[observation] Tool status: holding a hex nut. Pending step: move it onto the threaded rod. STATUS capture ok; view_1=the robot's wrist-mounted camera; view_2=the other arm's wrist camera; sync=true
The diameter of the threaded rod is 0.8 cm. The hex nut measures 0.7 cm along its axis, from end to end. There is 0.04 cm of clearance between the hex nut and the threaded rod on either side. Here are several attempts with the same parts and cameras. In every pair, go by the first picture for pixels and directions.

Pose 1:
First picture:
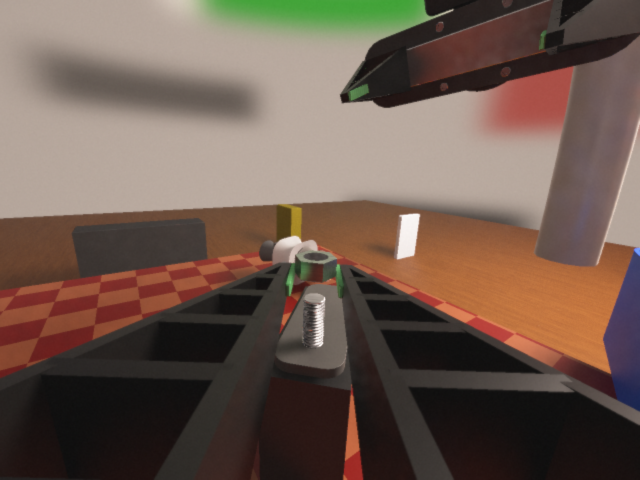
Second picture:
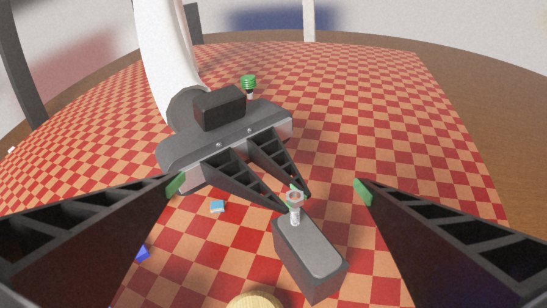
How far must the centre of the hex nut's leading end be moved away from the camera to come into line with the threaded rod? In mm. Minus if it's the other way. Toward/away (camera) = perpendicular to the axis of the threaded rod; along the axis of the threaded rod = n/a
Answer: 0.0

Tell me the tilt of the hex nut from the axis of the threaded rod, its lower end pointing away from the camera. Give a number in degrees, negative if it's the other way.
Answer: 0

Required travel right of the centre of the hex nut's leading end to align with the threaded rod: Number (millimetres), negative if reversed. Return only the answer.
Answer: 0.0
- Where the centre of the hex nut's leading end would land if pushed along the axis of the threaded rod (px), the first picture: (314, 297)
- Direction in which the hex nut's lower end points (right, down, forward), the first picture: [-0.04, 0.96, 0.26]

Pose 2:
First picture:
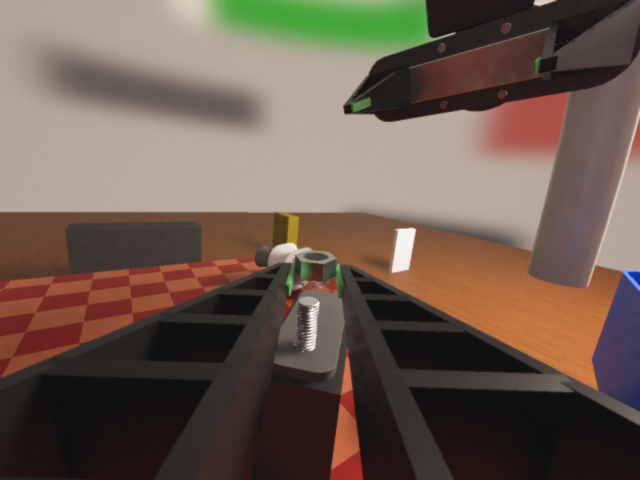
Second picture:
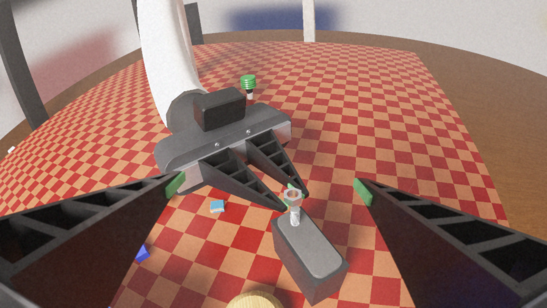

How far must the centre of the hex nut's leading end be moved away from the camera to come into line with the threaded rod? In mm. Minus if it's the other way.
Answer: 0.9

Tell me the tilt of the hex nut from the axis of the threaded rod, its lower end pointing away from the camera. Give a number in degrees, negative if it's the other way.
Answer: 2

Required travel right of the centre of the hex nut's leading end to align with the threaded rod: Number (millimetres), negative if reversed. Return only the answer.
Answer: -1.4
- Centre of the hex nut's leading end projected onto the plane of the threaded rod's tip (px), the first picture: (312, 302)
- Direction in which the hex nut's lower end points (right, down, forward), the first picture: [-0.04, 0.96, 0.26]

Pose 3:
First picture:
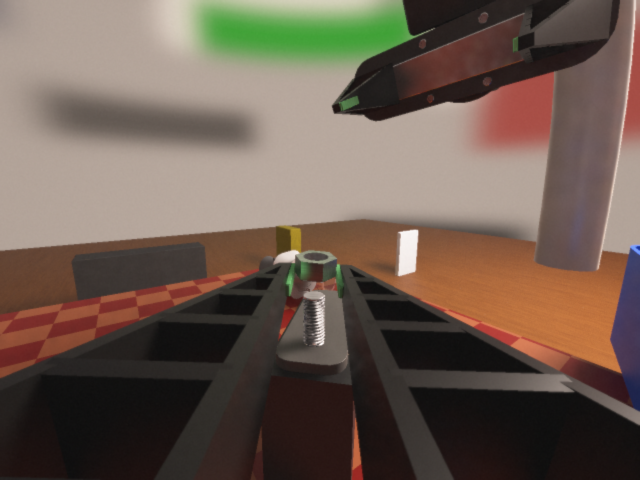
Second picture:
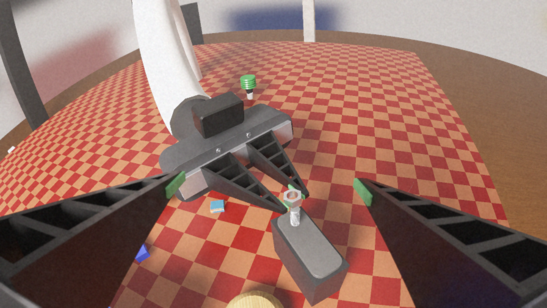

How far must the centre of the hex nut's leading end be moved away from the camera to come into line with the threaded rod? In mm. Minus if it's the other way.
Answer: 1.5

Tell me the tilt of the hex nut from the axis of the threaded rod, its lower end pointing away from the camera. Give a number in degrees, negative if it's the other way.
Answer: 4

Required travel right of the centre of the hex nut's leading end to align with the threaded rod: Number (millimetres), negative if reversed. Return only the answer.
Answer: -0.5
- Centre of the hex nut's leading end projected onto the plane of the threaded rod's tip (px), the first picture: (315, 296)
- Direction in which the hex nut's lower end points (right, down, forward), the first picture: [-0.04, 0.96, 0.26]
